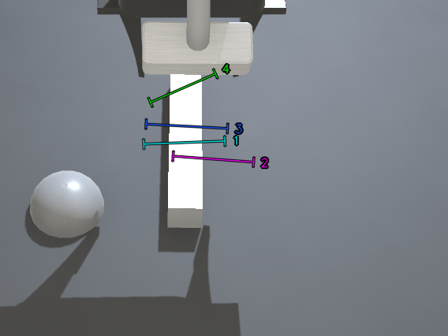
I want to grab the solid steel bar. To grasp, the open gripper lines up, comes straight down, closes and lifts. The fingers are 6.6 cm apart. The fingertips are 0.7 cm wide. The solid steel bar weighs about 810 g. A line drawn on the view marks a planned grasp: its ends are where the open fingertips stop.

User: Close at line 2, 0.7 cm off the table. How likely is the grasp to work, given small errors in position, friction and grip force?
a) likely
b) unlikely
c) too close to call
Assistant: b
